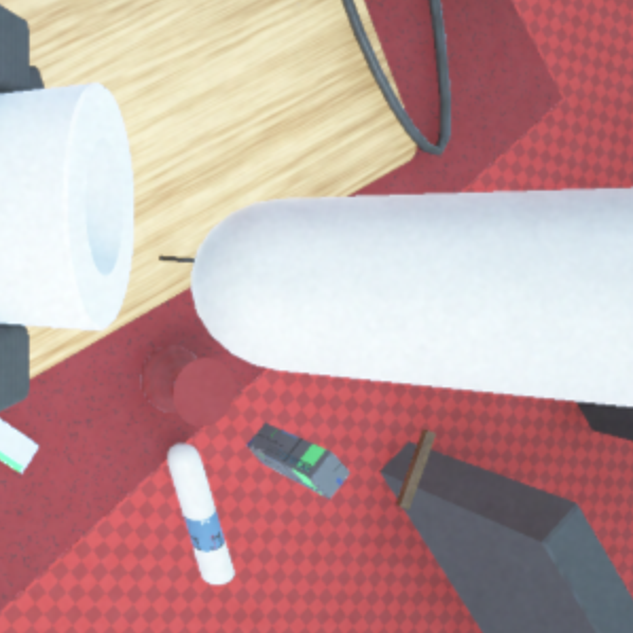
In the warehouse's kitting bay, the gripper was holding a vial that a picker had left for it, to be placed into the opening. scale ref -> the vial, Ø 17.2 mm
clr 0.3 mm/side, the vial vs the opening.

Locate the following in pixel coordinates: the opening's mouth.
[106, 207]
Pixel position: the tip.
[195, 280]
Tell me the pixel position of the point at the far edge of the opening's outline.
[123, 210]
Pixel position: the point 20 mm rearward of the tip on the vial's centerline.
[423, 288]
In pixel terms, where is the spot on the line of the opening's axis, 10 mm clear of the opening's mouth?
[188, 205]
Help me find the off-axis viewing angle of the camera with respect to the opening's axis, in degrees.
74.7
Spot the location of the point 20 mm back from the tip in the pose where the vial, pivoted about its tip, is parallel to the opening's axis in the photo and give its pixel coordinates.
[421, 287]
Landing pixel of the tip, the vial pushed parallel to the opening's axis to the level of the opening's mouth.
[87, 277]
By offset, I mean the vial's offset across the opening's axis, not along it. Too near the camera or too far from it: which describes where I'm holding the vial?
Too near the camera.
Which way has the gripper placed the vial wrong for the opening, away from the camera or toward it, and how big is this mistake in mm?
Toward the camera, 7.9 mm.
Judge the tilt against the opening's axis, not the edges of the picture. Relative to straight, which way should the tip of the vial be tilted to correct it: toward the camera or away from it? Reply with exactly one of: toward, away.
toward
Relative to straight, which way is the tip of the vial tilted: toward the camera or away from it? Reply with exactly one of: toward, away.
away
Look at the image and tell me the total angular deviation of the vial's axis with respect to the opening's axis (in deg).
5.4
